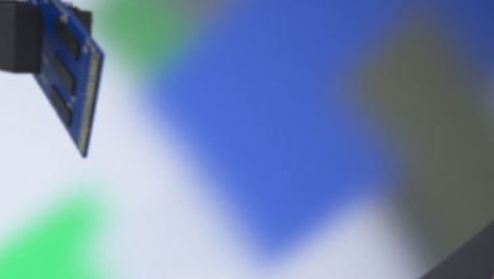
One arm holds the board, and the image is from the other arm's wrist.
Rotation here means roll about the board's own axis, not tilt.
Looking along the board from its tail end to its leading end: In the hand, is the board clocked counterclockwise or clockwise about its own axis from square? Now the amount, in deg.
clockwise, 19°
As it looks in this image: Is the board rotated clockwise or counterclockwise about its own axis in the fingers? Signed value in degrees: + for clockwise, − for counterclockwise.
-19
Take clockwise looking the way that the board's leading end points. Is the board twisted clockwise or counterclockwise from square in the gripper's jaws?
clockwise
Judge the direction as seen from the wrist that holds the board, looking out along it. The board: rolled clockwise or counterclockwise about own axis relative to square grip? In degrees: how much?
clockwise, 19°
